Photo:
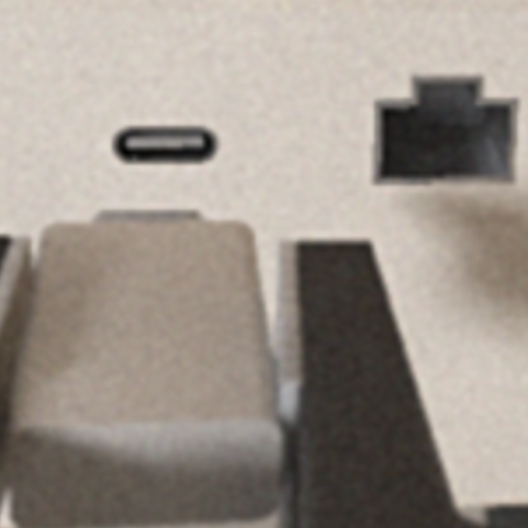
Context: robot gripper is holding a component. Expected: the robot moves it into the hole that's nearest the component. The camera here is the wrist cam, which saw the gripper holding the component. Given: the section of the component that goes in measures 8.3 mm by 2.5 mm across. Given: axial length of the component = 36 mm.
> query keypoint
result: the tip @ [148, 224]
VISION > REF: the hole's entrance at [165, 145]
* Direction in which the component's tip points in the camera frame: [-0.20, -0.31, 0.93]
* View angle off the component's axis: 21 degrees
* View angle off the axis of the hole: 19 degrees
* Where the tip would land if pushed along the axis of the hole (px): [162, 106]
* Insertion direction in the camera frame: [-0.16, -0.32, 0.93]
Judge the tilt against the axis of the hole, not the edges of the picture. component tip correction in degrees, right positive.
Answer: 2
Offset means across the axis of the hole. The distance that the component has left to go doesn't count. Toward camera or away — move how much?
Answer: 4 mm away from the camera.
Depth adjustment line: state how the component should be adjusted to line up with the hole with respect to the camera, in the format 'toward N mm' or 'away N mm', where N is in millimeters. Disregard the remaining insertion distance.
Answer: away 4 mm
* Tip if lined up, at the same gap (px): [152, 270]
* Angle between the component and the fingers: 4 degrees
